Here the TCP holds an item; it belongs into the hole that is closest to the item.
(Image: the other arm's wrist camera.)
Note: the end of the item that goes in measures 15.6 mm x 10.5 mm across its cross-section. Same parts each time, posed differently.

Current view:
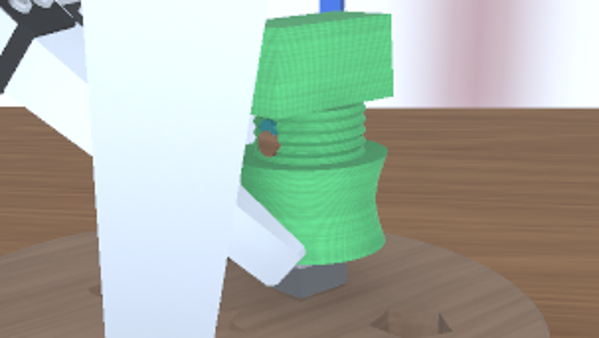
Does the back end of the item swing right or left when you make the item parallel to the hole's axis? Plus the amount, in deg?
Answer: 0°
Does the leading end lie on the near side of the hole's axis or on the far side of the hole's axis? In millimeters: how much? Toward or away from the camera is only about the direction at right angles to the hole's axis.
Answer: far side, 0.1 mm
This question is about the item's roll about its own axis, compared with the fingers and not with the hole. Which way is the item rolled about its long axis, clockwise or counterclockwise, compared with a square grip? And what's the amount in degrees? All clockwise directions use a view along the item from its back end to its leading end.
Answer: clockwise, 25°

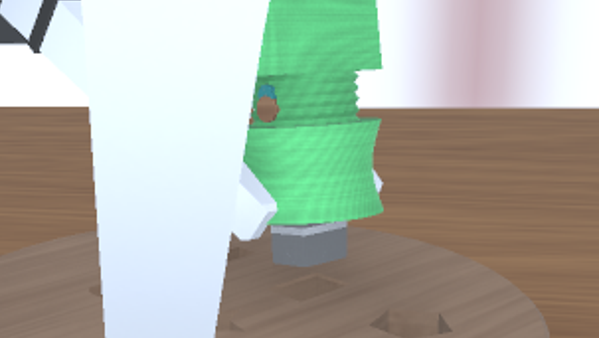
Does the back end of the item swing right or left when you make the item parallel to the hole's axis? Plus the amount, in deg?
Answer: right, 2°
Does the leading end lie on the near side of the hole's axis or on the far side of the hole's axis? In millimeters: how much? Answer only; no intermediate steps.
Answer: far side, 2.1 mm
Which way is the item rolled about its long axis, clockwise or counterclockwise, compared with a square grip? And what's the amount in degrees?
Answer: 0°

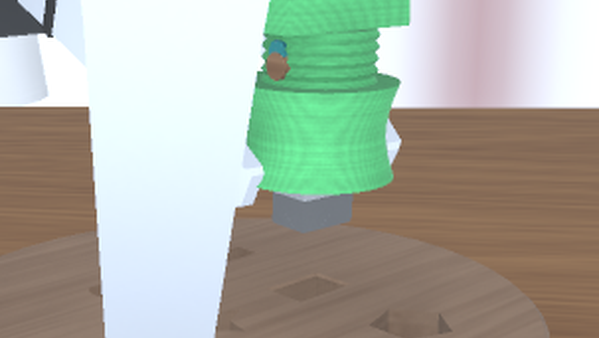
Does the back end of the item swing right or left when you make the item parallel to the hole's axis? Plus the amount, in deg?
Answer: left, 3°
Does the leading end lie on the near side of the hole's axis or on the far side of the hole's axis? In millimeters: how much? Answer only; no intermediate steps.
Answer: near side, 3.8 mm
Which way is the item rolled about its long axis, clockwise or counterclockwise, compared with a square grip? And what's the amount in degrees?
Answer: counterclockwise, 7°

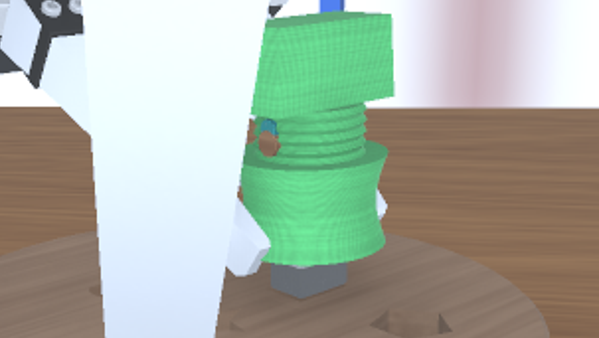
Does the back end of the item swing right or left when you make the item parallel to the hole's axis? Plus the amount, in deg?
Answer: 0°
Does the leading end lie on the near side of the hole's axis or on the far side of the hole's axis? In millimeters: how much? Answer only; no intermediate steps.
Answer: 0.0 mm
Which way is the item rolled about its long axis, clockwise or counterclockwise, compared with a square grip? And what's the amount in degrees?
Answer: 0°

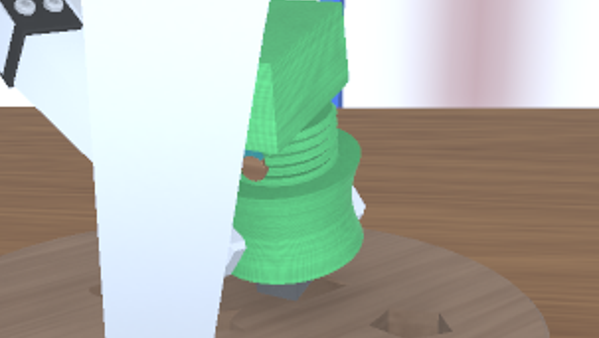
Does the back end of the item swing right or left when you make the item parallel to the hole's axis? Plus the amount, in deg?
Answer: right, 3°
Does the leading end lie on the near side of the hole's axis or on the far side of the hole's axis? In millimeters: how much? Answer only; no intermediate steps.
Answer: near side, 1.7 mm
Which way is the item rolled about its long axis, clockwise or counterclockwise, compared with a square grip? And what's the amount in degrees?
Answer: counterclockwise, 22°

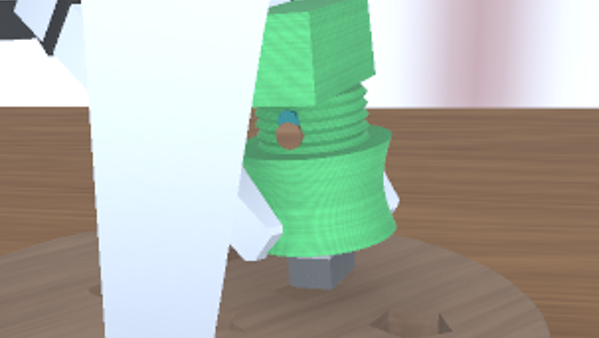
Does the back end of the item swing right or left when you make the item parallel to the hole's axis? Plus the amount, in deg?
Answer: right, 4°
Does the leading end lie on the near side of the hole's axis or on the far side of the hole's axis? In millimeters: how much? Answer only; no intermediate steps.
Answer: near side, 3.7 mm
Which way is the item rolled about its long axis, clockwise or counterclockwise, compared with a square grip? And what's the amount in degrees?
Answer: counterclockwise, 23°

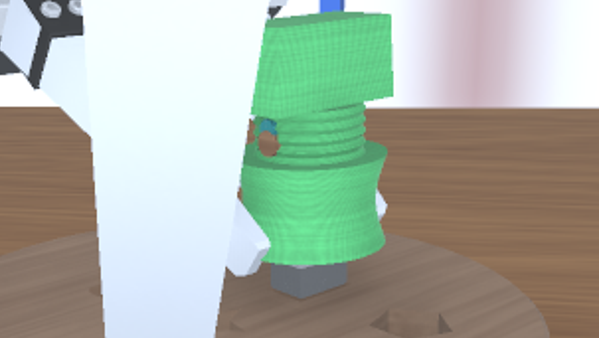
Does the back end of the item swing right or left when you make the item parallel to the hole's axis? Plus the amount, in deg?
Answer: 0°
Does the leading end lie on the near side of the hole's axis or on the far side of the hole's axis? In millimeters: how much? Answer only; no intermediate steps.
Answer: 0.0 mm
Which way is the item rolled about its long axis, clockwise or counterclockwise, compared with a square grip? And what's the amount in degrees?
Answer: 0°

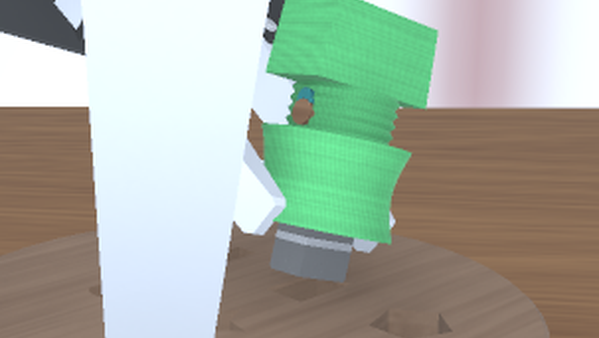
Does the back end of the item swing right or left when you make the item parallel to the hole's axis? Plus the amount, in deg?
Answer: left, 12°
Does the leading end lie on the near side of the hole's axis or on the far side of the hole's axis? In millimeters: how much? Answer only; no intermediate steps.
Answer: near side, 2.0 mm
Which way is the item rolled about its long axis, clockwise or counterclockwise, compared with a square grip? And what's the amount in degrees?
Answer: clockwise, 1°
